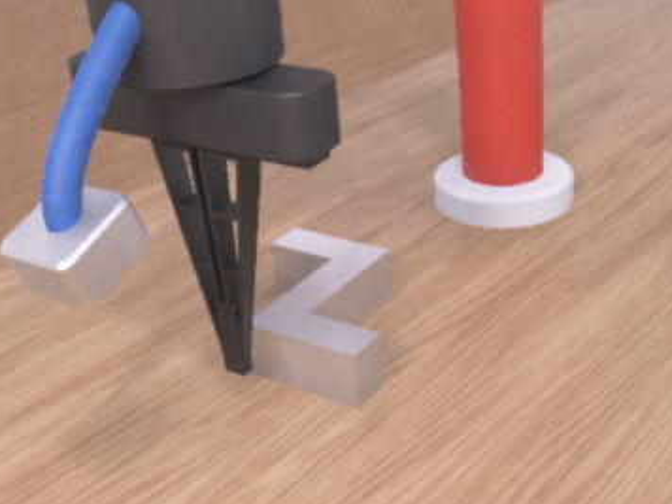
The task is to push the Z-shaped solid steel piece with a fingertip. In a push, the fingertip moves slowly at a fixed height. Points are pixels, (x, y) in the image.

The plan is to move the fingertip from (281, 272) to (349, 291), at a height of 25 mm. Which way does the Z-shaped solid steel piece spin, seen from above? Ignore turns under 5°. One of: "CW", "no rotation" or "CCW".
CW
